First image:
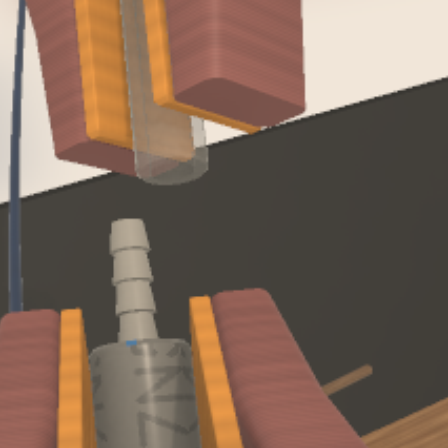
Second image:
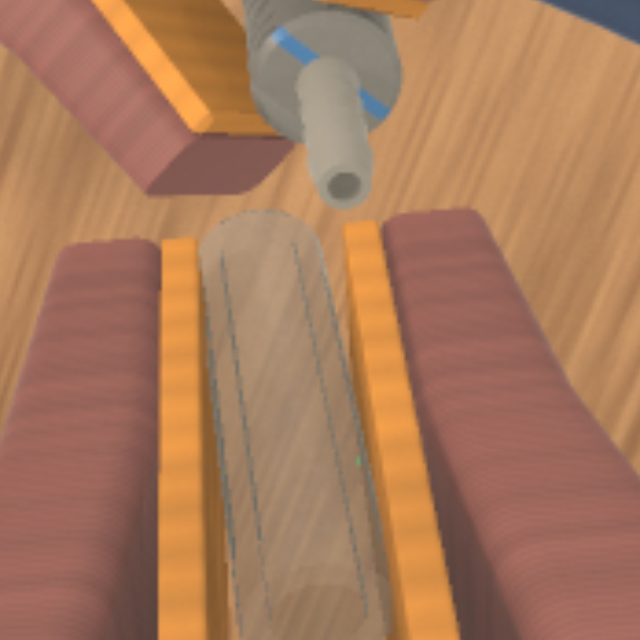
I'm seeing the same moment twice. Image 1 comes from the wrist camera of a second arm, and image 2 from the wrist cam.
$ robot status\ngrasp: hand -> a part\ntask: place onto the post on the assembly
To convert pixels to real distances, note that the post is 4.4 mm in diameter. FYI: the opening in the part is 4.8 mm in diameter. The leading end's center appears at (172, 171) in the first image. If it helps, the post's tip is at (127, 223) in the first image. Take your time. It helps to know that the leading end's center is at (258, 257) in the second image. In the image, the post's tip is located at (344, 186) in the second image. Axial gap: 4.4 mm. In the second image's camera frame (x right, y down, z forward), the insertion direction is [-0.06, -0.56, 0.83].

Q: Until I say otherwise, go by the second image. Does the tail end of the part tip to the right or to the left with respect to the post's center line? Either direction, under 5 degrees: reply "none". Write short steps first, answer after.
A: Leading end at (258, 257)
20 mm back along its center line: (298, 493)
If it were straight, that would be at (276, 477)
The difference has a component of 19.2 px to the right
At about 19.22 px/mm, that's 19.2 / 19.22 = 1.0 mm
Its tail end leans asin(1.0 / 20) = 3° that way, so its leading end points to the left
So: none
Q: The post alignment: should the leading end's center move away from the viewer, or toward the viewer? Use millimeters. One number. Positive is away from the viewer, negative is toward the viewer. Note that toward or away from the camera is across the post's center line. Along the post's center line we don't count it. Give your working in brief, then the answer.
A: The second image: leading end at (258, 257), post at (344, 186)
The first image: leading end at (172, 171), post at (127, 223)
Let g be the gap along the axis, d the offset away from the second image's camera, and s the offset to the right in the second image
s ≈ -5.9 mm
In the second image it looks 3.4 mm out along the axis: 0.54 g + 0.84 d + 0.05 s = 3.4
In the first image it looks 5.0 mm out along the axis: 0.96 g - 0.2 d - 0.19 s = 5.0
Solving: g = 4.4 mm, d = 1.6 mm
So: -1.6
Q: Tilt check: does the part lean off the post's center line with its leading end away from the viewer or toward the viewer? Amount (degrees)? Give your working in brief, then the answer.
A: If it were straight, the part would be seen about 35° from end-on
It's seen about 39° from end-on
Its tail end leans 39 - 35 = 4° away from the viewer, so its leading end points toward the viewer
So: toward, 4 degrees
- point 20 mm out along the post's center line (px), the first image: (110, 53)
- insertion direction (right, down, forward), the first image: [0.10, 0.98, -0.18]
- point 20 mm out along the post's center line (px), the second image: (378, 385)
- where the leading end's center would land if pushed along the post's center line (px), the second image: (255, 218)
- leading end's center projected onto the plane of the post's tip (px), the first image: (176, 210)
